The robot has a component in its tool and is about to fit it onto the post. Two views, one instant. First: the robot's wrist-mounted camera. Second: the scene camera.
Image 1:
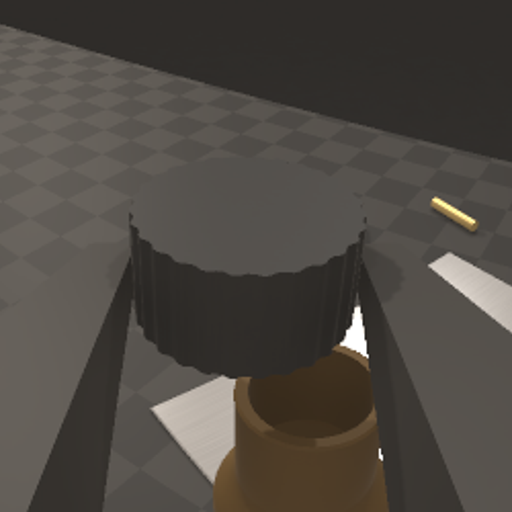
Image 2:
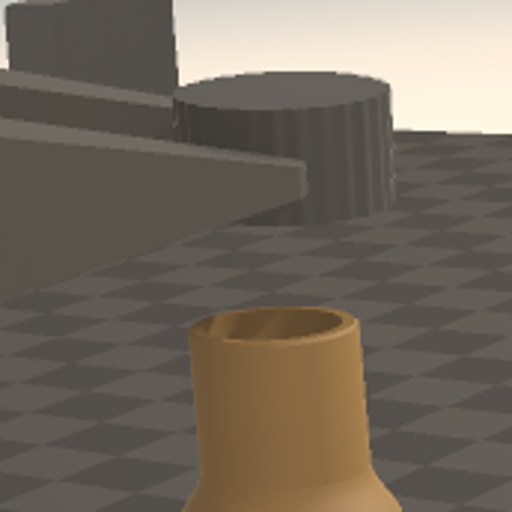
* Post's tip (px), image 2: (272, 324)
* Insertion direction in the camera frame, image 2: [0.09, 1.00, 0.03]
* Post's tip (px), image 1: (312, 389)
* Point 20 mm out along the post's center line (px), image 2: (259, 178)
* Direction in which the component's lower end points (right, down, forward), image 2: [0.06, 1.00, 0.07]
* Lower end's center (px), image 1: (244, 304)
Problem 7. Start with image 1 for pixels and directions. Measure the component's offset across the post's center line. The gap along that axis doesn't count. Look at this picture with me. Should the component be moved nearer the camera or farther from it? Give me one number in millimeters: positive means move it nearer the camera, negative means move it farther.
+2.6 mm
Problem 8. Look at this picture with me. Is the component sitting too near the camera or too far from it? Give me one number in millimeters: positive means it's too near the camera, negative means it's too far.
-2.6 mm
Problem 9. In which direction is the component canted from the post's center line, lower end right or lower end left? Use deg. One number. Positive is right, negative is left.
-2
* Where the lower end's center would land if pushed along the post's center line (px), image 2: (295, 306)
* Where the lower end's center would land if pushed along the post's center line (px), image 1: (244, 375)
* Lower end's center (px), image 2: (286, 202)
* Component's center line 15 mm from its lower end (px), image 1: (248, 212)
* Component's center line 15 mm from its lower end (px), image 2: (280, 95)
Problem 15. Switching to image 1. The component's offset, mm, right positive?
-10.2 mm
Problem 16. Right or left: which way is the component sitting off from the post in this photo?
left
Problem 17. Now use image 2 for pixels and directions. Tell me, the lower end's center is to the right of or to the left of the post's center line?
Right
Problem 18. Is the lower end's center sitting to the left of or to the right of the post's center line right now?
Right
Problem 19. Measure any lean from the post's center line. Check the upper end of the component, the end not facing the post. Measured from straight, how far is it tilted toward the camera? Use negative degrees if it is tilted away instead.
2°
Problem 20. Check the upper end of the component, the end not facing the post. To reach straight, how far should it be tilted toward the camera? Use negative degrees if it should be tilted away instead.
-2°
